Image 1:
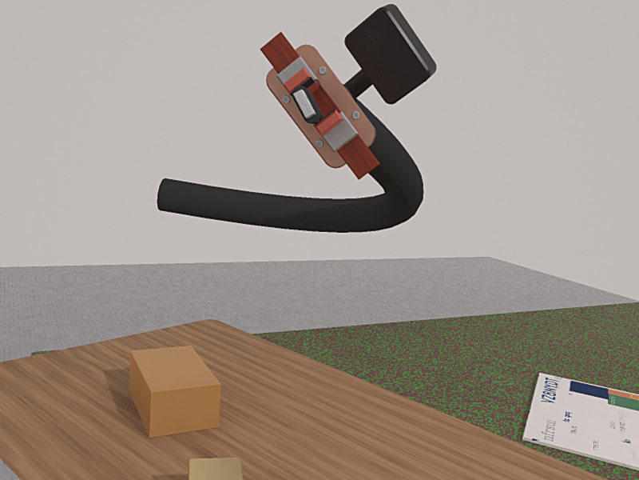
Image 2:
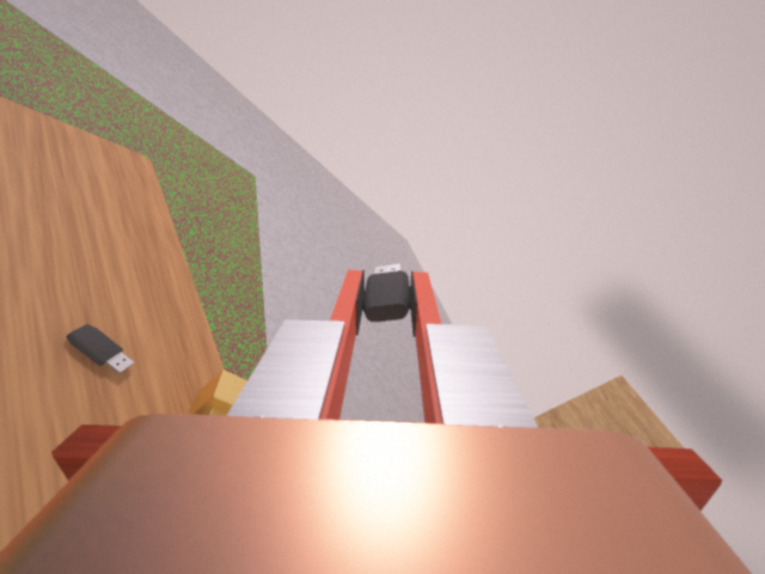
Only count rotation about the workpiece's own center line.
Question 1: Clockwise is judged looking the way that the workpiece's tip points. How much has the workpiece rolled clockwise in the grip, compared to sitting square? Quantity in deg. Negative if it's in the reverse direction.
-10

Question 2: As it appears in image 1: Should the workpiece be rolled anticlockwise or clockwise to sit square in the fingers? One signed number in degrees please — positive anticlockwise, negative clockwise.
10
